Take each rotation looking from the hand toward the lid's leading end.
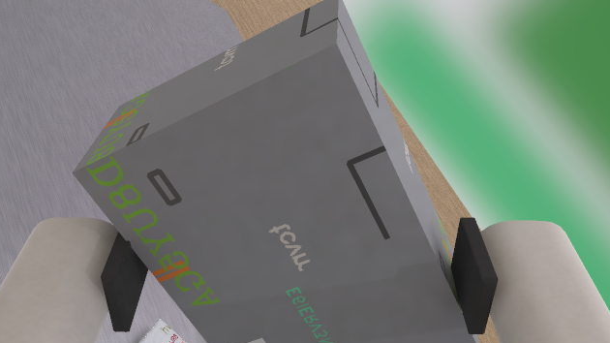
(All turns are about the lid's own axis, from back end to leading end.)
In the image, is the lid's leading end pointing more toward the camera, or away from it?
Away

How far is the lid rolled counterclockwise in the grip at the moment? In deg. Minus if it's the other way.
27

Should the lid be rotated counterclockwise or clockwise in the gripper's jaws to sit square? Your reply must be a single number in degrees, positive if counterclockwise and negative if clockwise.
-27
